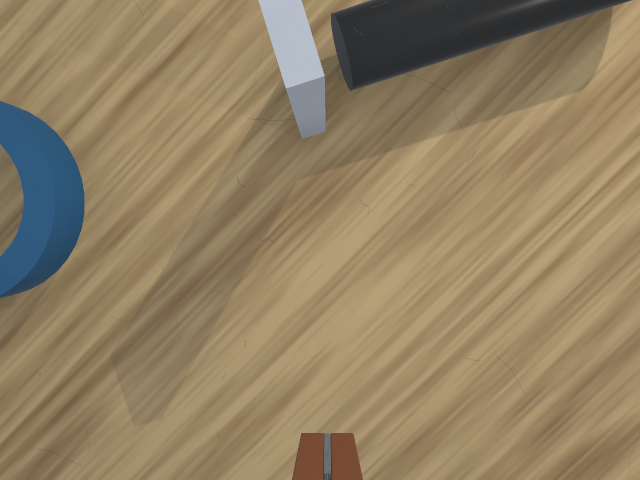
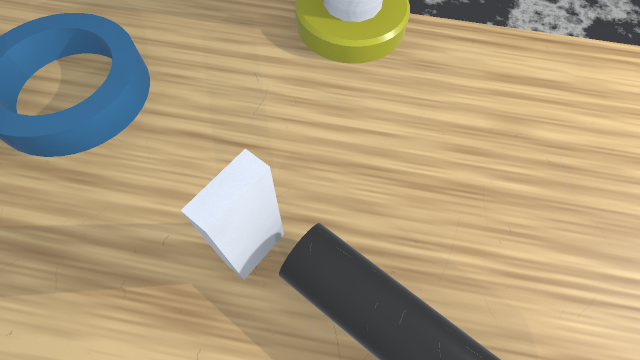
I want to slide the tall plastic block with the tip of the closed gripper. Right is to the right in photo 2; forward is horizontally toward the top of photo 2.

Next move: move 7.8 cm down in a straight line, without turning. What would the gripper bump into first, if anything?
Nothing
